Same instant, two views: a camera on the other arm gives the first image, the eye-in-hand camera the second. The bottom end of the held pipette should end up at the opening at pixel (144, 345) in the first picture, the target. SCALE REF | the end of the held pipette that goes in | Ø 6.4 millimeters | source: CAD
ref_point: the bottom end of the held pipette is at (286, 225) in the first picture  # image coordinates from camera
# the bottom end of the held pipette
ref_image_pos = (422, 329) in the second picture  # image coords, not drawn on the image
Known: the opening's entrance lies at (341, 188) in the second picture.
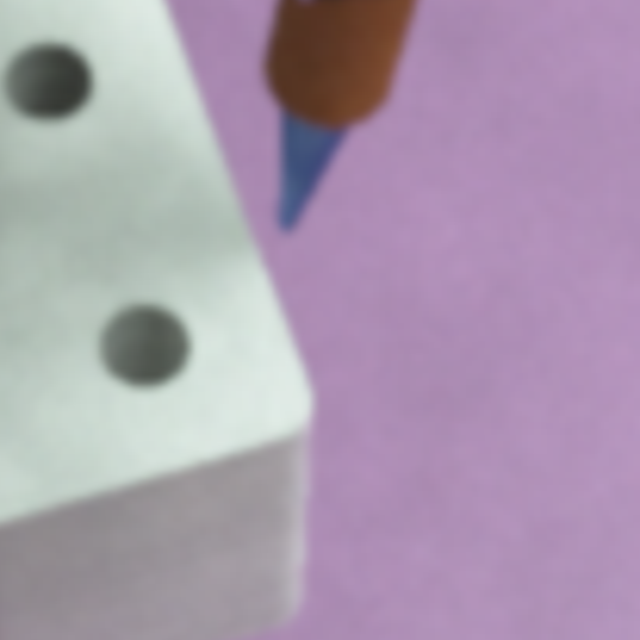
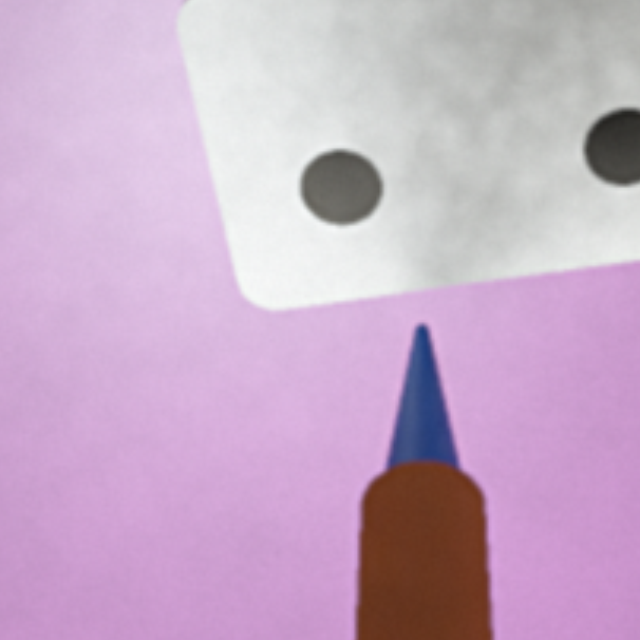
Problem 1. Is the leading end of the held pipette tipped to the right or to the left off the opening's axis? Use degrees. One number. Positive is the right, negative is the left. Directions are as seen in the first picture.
-7
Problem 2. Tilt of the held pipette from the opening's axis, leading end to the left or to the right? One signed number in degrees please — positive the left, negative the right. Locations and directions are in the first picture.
7
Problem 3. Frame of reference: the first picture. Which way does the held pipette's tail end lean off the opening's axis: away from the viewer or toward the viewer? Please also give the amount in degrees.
away, 1°
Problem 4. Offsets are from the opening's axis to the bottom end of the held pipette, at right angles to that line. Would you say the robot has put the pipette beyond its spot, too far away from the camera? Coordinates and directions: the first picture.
Yes
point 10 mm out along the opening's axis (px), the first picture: (142, 282)
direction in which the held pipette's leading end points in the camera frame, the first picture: [-0.14, 0.38, 0.92]
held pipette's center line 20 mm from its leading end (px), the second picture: (423, 496)
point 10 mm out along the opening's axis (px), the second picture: (334, 243)
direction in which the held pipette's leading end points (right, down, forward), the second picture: [-0.01, -0.57, 0.82]
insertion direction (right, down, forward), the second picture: [0.00, -0.46, 0.89]
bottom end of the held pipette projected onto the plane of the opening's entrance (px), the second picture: (422, 312)
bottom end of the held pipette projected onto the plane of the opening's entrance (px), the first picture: (285, 243)
